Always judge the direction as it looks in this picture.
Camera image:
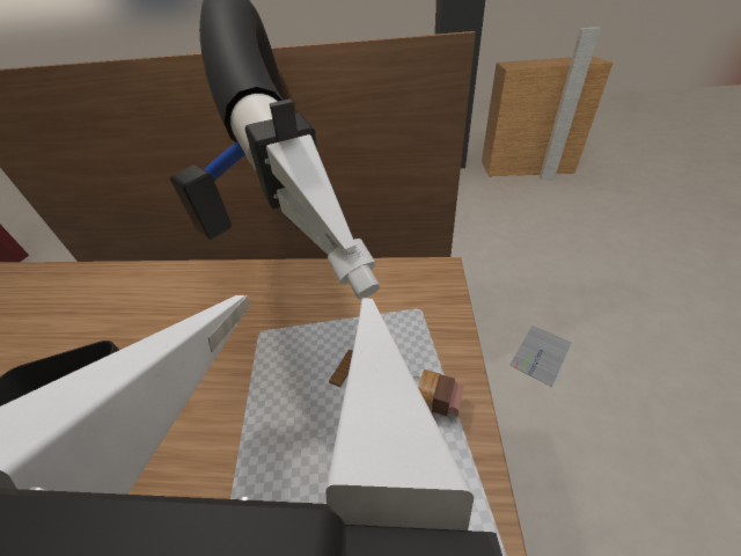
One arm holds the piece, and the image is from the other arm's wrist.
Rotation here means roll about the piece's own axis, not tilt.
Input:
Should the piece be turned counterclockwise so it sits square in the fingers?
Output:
No

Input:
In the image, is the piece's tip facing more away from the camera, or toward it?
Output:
Toward
